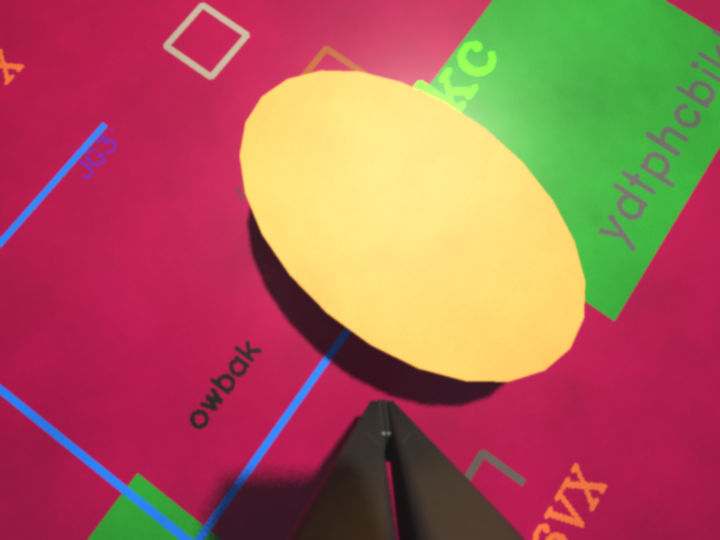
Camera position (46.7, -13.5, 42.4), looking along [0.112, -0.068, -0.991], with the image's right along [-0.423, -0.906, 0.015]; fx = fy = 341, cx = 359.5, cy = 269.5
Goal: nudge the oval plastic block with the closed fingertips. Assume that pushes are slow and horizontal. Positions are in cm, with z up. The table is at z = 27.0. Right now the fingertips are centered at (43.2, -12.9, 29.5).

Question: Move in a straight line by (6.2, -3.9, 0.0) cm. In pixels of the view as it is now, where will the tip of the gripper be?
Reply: (402, 216)

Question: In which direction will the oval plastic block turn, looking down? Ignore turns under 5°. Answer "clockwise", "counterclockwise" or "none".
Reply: none

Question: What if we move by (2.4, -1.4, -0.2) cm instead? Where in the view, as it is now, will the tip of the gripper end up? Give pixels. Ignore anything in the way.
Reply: (386, 334)
